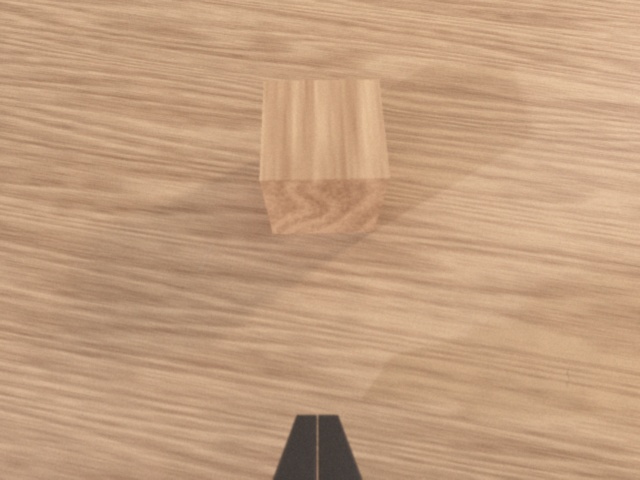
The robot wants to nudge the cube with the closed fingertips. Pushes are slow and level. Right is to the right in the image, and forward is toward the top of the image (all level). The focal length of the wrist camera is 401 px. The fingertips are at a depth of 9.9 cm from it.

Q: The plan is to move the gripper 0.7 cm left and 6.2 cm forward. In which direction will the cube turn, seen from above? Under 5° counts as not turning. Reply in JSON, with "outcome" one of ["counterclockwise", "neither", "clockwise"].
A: {"outcome": "clockwise"}

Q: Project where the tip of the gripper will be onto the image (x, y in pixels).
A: (295, 205)

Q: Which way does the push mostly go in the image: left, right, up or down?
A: up

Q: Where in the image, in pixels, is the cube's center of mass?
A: (322, 161)
